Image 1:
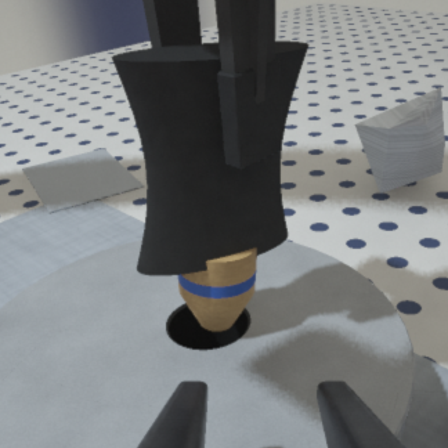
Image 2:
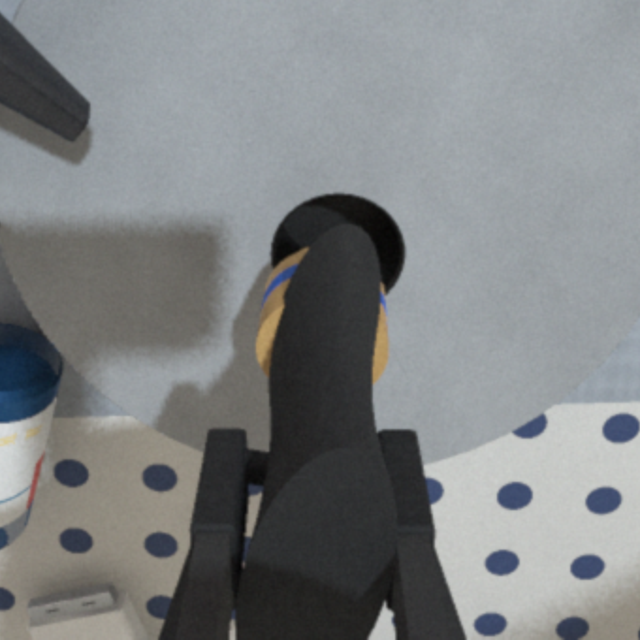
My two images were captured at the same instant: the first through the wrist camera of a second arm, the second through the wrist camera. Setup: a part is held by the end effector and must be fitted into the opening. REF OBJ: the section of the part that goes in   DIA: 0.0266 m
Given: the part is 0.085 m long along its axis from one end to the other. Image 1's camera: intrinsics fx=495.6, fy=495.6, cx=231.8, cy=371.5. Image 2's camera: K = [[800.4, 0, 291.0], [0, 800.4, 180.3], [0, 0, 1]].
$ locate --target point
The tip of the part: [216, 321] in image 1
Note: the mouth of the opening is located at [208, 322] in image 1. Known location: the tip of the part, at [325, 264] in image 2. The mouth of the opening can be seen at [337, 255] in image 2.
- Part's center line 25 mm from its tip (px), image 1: [217, 260]
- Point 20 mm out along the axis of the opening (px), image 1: [202, 275]
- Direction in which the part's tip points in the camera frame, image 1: [-0.02, 0.75, 0.67]
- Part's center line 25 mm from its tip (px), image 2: [323, 330]
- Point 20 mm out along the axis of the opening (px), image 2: [340, 298]
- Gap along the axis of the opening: 0.8 mm
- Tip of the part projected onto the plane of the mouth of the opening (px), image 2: [325, 262]
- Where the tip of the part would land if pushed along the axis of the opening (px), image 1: [216, 322]
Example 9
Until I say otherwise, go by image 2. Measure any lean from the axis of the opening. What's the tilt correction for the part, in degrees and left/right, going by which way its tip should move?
3° left
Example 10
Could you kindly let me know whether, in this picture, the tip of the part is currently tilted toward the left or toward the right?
The tip is tilted toward the right.
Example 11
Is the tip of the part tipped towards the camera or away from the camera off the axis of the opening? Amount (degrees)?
5° towards
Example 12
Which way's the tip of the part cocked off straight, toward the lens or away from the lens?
Toward
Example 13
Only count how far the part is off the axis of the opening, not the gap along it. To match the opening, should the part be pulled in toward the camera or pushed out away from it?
Pulled in
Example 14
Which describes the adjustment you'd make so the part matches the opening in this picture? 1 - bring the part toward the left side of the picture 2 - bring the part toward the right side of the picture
2
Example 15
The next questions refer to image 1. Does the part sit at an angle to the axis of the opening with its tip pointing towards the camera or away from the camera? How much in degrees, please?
1° towards
